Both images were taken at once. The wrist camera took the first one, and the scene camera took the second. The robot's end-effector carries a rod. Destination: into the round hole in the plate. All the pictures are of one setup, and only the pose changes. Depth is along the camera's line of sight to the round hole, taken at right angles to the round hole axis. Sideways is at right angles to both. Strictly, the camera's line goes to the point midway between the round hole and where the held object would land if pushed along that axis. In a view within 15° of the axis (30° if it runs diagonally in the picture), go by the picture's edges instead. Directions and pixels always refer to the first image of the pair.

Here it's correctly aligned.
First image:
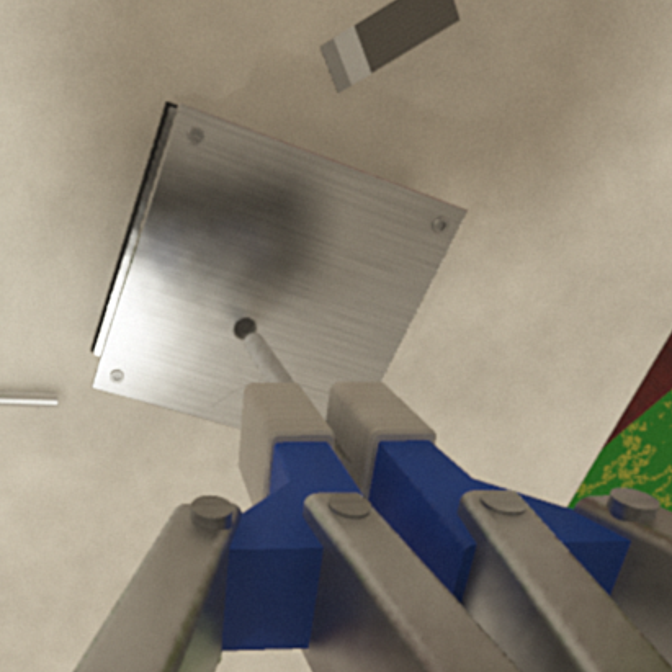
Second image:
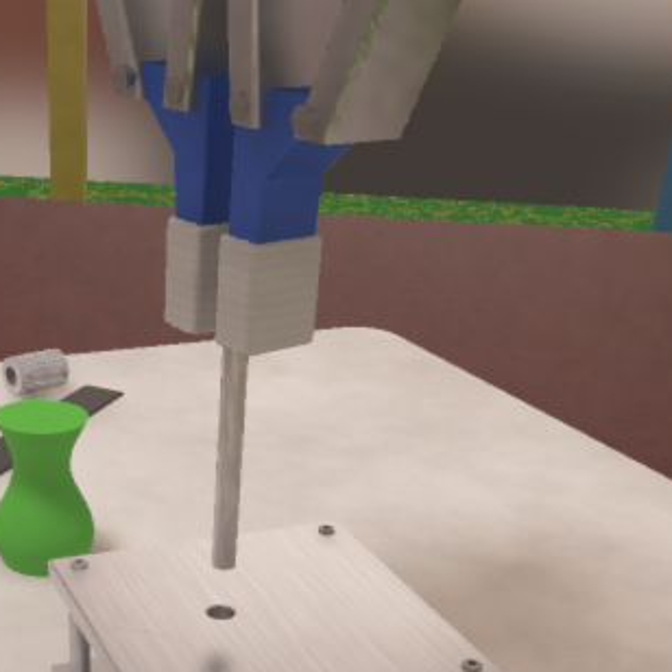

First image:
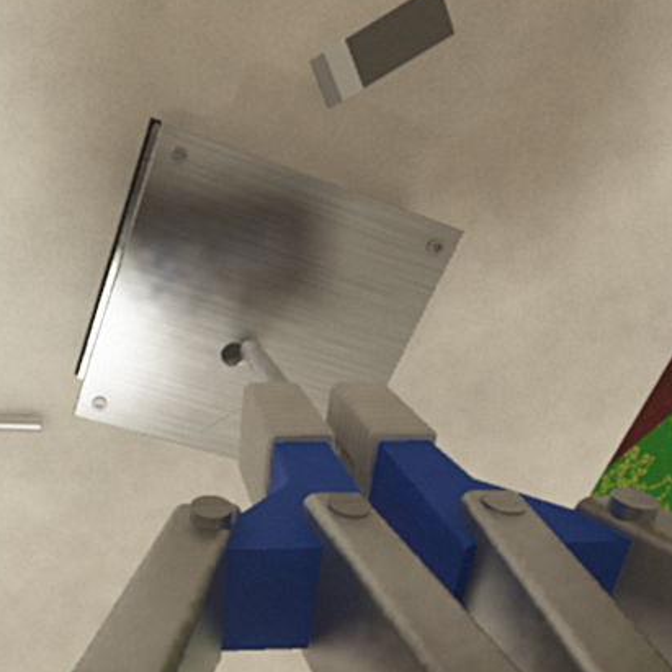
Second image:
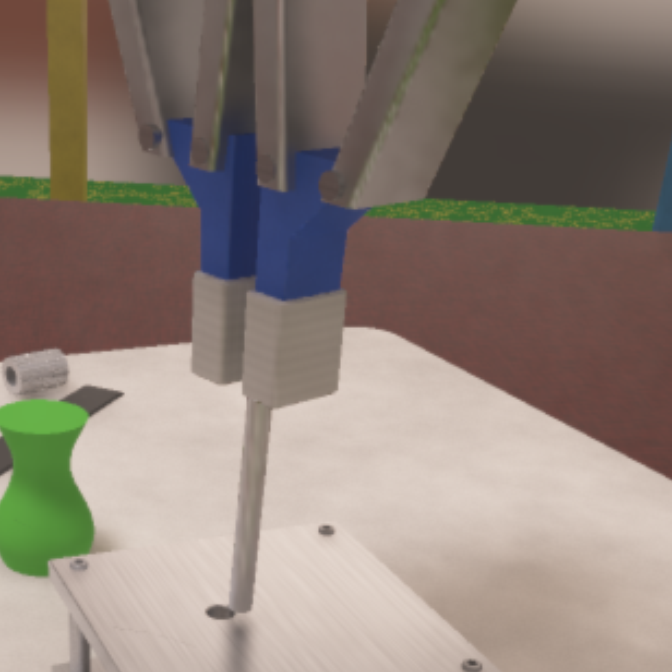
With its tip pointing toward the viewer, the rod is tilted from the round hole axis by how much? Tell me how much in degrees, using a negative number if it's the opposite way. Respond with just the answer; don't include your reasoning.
-1
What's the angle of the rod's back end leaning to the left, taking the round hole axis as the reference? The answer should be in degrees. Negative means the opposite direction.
-1
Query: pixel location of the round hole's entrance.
(233, 354)
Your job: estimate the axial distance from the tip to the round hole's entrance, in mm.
2.3 mm

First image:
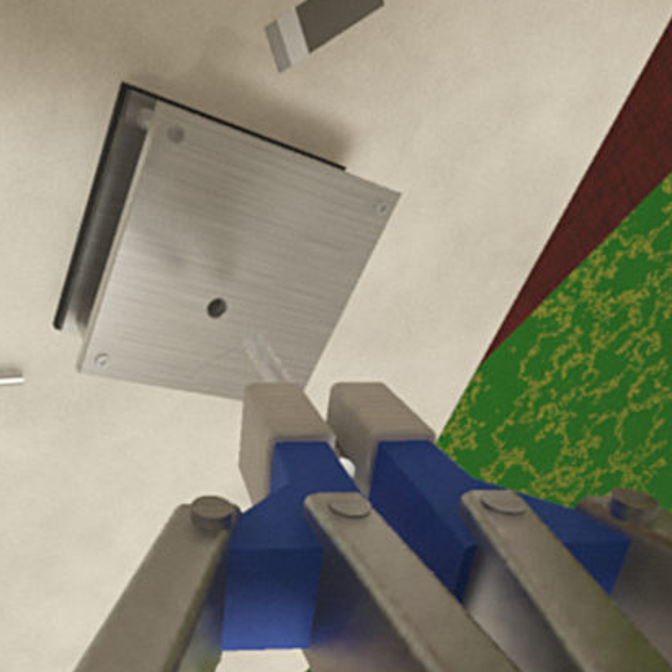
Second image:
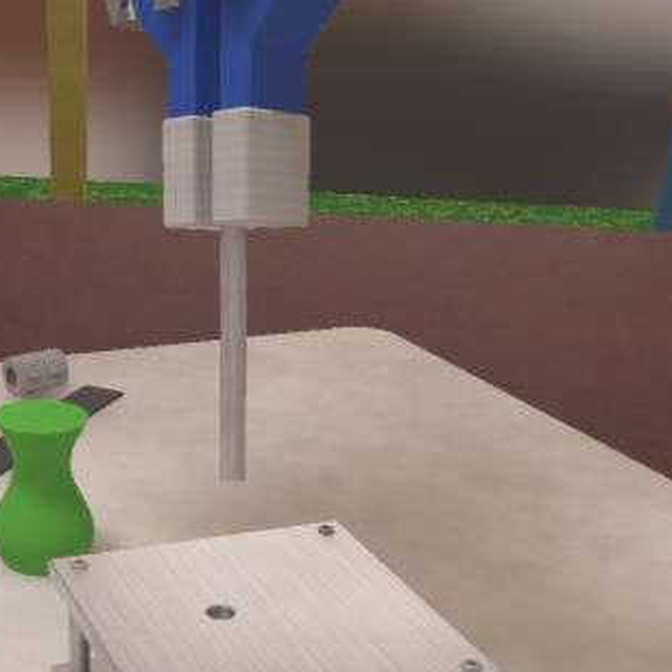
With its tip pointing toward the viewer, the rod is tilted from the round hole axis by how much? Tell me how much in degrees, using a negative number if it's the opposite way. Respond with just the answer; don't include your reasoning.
-15
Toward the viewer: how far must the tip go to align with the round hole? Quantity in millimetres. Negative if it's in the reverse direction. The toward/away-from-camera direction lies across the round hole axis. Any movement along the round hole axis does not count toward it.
-3.6
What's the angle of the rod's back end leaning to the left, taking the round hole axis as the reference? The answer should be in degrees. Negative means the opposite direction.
4
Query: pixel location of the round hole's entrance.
(217, 308)
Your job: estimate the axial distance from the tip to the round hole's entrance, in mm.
29.0 mm
